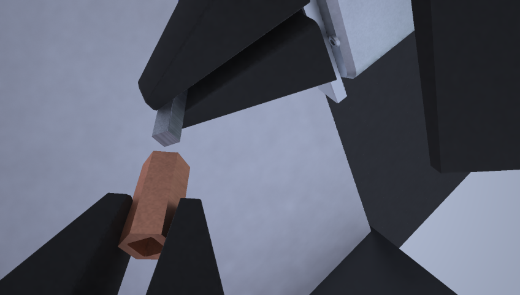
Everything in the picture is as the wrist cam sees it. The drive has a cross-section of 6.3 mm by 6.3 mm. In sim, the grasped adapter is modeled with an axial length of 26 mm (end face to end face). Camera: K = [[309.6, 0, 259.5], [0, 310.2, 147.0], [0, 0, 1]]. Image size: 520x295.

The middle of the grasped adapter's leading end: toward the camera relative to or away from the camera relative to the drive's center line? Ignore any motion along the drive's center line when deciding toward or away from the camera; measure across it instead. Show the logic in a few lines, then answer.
Leading end at (167, 165), drive at (166, 139)
Gap along the axis ≈ 11.1 mm
Pushed straight on, it lands at (172, 134)
Its miss has a component of 5.5 px toward the camera
Scale that way ≈ 1.93 px/mm
Offset = 5.5 / 1.93 = 2.8 mm
Final answer: toward
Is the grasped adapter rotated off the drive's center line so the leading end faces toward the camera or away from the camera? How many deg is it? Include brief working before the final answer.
If it were straight, the grasped adapter would be seen about 58° from end-on
It's seen about 48° from end-on
Its back end leans 58 - 48 = 10° toward the camera, so its leading end points away from the camera
Final answer: 10° away
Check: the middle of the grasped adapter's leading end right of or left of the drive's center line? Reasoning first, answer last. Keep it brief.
Leading end at (167, 165), drive at (166, 139)
Gap along the axis ≈ 11.1 mm
Pushed straight on, it lands at (172, 134)
Its miss has a component of 5.4 px right
Scale that way ≈ 3.37 px/mm
Offset = 5.4 / 3.37 = 1.6 mm
Final answer: right
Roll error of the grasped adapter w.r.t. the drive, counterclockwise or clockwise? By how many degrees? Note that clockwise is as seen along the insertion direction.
3° clockwise
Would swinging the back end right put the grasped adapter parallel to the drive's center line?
yes
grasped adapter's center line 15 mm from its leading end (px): (157, 208)
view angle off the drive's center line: 54°
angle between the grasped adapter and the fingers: 6°
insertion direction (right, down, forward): [-0.03, -0.81, 0.59]
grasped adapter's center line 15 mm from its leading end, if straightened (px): (158, 214)
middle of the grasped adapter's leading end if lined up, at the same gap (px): (160, 169)
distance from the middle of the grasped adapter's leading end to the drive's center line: 3.3 mm
